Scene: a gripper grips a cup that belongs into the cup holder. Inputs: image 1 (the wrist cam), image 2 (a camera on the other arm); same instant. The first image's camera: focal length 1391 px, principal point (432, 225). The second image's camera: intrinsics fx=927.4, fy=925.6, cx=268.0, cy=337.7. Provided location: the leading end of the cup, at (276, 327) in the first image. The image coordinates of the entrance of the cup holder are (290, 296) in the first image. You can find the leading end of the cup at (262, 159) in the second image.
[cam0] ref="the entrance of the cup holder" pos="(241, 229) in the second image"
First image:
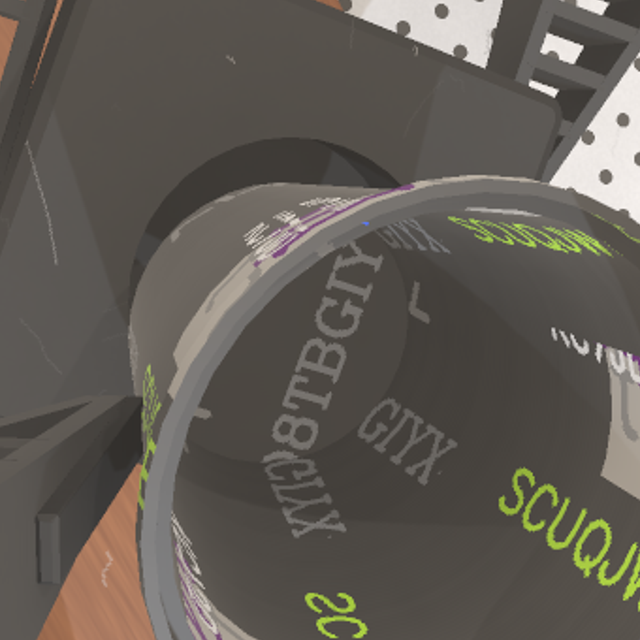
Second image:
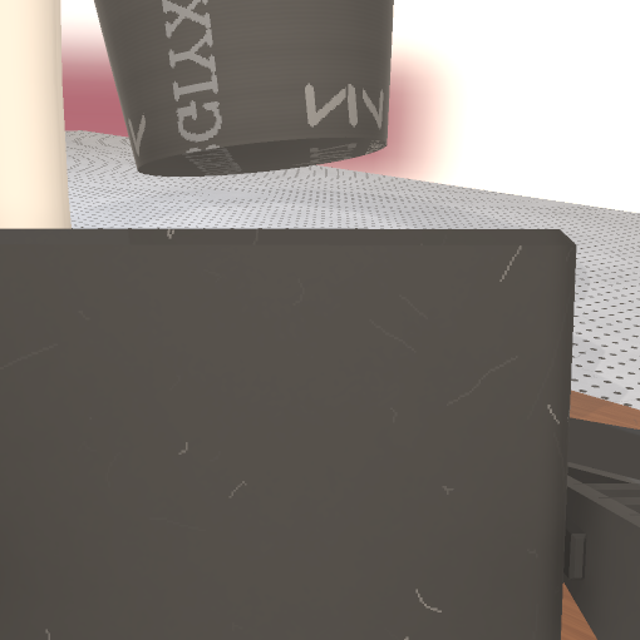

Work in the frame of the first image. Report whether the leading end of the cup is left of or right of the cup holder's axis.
Left
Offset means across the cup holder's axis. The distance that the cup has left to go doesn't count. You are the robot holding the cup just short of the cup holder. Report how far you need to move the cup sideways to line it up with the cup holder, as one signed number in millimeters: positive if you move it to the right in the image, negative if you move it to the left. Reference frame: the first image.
+3 mm
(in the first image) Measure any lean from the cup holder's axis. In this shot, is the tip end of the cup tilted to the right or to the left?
It's tilted to the left.
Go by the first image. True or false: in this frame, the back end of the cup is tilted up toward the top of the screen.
False
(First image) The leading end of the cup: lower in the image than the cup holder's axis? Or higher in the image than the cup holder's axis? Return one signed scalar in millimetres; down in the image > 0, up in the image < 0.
2
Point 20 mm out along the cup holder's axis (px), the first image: (328, 327)
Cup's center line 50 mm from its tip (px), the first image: (450, 485)
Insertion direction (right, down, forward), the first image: [-0.30, -0.12, 0.95]
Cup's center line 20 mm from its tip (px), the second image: (246, 4)
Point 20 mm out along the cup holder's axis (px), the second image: (241, 71)
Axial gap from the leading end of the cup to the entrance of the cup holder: 9 mm
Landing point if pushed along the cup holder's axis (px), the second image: (262, 229)
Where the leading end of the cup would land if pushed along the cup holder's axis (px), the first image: (261, 313)
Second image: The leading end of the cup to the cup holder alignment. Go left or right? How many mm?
Left, 3 mm
